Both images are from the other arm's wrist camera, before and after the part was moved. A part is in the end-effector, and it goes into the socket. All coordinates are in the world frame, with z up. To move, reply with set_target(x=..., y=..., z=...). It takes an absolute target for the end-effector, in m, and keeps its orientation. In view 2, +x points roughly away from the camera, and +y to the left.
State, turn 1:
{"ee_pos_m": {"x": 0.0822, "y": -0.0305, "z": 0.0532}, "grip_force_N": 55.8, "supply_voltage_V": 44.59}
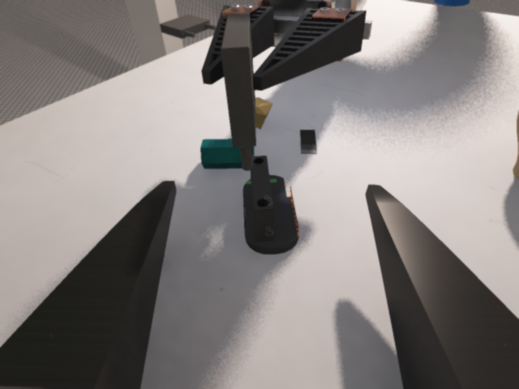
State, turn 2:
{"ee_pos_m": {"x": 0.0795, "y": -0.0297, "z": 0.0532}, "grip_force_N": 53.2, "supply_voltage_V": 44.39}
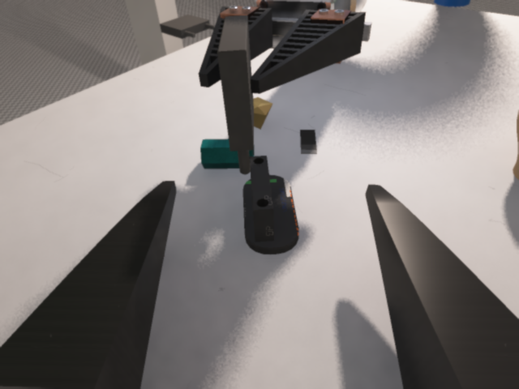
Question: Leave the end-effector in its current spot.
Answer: set_target(x=0.0795, y=-0.0297, z=0.0532)

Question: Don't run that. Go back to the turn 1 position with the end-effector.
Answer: set_target(x=0.0822, y=-0.0305, z=0.0532)

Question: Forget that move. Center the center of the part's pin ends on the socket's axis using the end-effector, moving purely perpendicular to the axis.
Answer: set_target(x=0.0725, y=-0.0369, z=0.0532)
